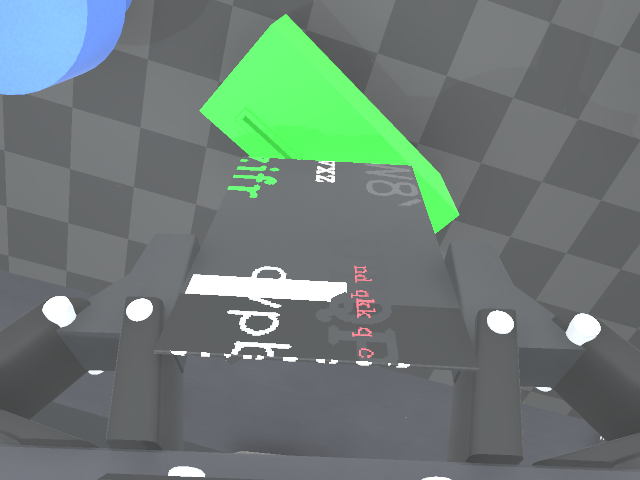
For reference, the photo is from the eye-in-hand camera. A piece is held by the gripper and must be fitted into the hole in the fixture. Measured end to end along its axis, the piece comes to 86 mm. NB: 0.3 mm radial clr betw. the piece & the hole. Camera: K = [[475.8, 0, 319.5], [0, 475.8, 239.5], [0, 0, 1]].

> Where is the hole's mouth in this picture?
(307, 175)
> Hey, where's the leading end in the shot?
(327, 161)
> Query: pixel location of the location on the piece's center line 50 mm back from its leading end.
(322, 245)
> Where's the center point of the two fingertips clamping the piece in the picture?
(322, 260)
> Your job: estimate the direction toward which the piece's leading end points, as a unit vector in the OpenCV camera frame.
[0.03, -0.52, 0.85]
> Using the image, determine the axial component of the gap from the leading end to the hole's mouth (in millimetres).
2.8 mm
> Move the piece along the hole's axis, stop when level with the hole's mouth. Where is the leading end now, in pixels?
(327, 158)
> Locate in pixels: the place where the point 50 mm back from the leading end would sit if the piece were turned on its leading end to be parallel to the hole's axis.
(320, 238)
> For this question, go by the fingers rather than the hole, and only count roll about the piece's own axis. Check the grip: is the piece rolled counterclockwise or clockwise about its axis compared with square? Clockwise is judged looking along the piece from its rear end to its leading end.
clockwise
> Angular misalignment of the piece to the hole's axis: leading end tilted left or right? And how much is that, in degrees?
left, 1 deg
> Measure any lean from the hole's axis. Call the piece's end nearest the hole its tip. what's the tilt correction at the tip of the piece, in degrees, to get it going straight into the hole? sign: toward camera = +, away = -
-2°
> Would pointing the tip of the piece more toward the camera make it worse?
Yes
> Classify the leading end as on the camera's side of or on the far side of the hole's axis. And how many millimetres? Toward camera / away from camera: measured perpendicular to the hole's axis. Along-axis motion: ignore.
camera's side, 6.8 mm
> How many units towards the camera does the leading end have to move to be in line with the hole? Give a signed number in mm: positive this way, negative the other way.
-6.8
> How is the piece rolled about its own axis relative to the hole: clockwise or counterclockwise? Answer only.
counterclockwise
